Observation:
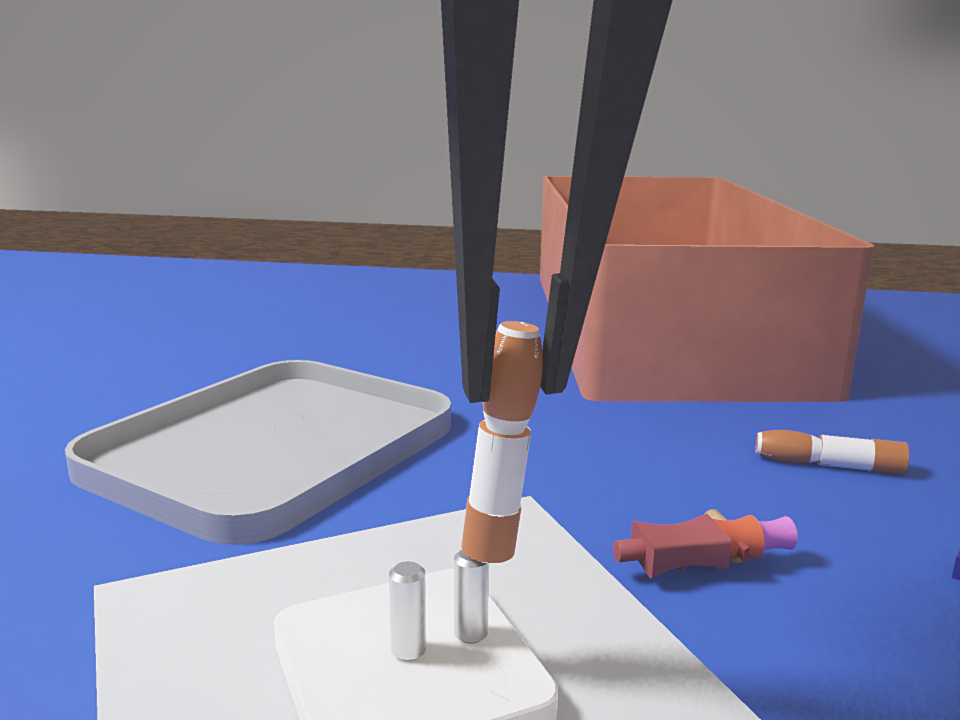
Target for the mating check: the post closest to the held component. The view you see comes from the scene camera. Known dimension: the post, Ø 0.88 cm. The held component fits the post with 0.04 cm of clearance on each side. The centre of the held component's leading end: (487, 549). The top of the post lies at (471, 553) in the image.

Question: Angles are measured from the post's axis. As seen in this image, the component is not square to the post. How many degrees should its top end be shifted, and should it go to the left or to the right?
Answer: 6 degrees, to the left

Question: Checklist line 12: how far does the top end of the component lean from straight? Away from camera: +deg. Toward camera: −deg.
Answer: 2°

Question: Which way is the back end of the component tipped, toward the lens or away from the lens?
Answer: Away from the lens

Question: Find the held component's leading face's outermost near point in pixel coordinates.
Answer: (488, 563)

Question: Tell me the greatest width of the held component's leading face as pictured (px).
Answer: 54

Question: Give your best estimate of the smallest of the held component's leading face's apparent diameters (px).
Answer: 27

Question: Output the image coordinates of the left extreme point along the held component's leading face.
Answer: (461, 546)

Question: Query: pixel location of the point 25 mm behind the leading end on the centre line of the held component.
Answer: (501, 457)

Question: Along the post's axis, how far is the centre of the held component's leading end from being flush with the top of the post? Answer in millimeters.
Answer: 1.1 mm

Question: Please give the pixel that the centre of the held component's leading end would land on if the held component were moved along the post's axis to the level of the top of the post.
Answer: (487, 553)

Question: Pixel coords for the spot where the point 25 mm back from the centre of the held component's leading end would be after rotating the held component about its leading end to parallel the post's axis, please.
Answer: (489, 458)
